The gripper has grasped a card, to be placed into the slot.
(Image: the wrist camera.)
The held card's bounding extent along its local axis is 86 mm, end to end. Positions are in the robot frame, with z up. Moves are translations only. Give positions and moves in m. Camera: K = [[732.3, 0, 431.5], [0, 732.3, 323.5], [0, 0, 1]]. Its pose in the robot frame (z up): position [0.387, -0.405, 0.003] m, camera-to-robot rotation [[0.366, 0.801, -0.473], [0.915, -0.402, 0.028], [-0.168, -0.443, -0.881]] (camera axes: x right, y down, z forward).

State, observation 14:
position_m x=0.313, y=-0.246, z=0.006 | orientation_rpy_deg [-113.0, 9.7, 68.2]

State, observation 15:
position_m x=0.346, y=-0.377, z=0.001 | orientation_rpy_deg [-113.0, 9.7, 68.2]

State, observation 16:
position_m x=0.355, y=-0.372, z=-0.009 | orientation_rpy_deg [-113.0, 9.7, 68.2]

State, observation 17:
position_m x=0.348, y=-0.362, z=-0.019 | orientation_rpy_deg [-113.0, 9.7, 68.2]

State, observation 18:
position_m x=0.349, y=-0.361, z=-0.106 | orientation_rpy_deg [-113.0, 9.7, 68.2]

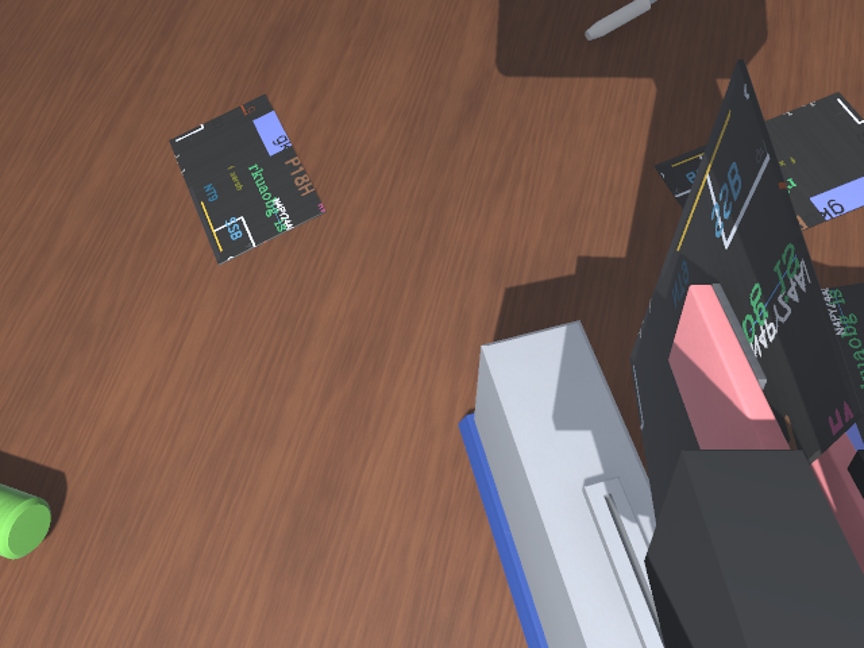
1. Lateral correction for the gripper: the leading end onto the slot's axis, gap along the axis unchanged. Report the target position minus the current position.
x=0.023, y=-0.004, z=0.000
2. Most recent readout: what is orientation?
[-113.0, 9.7, 68.2]
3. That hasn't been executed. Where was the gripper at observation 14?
x=0.313, y=-0.246, z=0.006
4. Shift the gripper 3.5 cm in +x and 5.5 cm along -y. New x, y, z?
x=0.384, y=-0.416, z=-0.106
